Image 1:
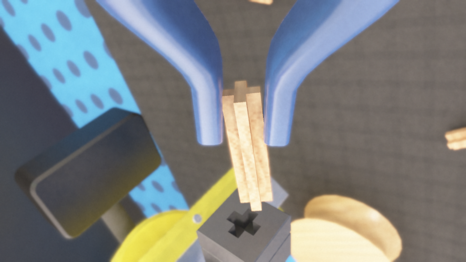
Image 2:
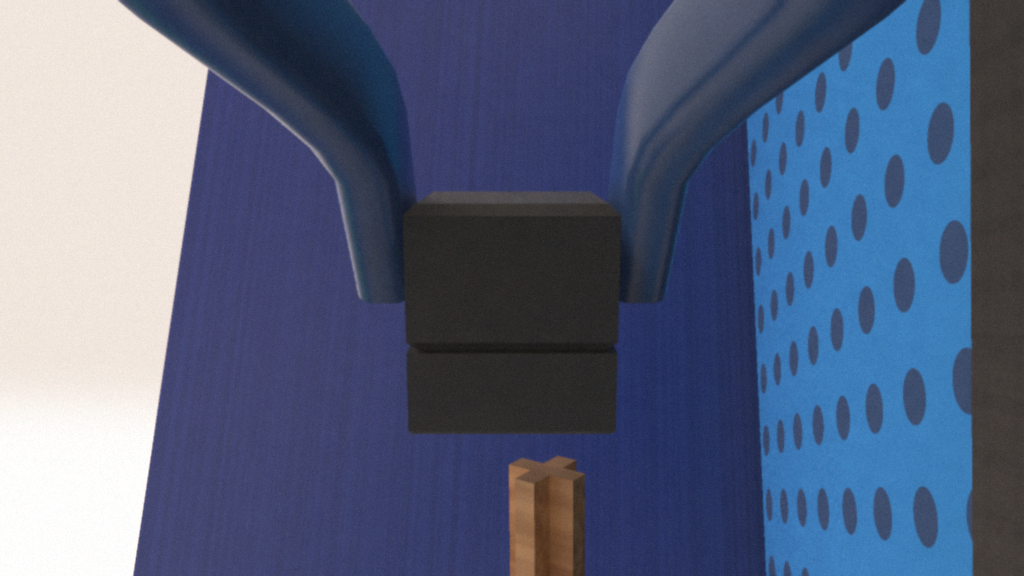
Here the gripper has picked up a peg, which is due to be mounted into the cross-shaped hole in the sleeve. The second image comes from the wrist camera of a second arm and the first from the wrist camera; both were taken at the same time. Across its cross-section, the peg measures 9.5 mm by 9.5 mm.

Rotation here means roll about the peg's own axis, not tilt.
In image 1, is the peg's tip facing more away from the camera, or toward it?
away
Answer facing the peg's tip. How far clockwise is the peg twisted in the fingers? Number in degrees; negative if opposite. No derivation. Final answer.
0
